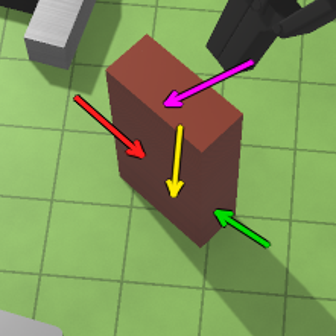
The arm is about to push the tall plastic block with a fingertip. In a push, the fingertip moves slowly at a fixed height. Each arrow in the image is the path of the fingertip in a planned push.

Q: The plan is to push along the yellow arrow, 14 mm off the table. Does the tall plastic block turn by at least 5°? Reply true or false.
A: true
